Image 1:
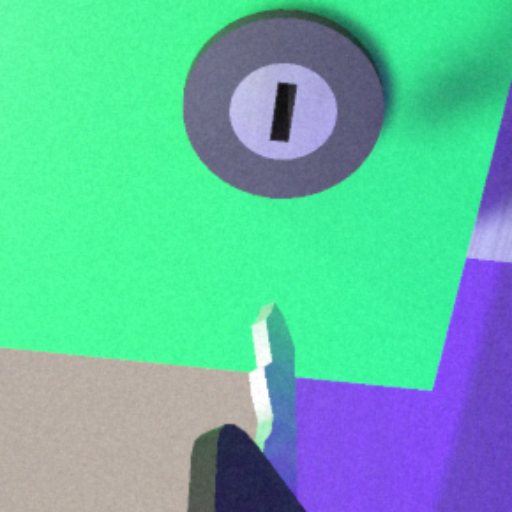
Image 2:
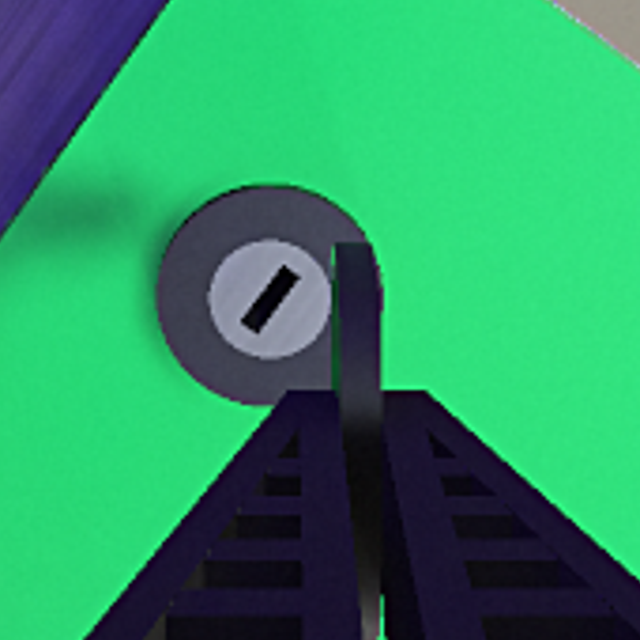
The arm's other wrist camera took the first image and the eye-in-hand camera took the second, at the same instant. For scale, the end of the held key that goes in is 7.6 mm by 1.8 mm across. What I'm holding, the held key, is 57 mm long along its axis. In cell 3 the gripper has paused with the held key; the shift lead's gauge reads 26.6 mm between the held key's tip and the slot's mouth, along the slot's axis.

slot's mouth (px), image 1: (283, 112)
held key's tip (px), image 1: (272, 311)
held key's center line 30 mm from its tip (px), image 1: (272, 483)
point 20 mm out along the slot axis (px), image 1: (284, 194)
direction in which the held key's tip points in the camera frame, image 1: [0.00, -0.63, 0.77]
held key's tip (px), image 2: (339, 278)
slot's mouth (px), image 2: (270, 299)
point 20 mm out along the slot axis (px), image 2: (267, 354)
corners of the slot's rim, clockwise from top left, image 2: (282, 264), (300, 276), (257, 334), (239, 322)
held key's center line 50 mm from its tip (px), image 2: (357, 469)
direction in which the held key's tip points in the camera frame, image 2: [0.00, -0.23, 0.97]
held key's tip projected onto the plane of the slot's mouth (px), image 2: (333, 213)
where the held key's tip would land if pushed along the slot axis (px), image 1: (272, 194)
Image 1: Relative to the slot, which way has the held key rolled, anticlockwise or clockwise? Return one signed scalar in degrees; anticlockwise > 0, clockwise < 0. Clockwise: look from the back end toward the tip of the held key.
36
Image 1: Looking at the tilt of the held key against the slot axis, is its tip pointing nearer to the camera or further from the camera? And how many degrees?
0°
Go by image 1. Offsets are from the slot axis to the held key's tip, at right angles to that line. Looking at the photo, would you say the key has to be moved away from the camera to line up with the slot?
No
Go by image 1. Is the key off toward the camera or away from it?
away
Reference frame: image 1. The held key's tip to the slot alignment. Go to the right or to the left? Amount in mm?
right, 1.5 mm
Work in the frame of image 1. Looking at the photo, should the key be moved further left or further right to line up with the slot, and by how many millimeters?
Further right, 1.5 mm
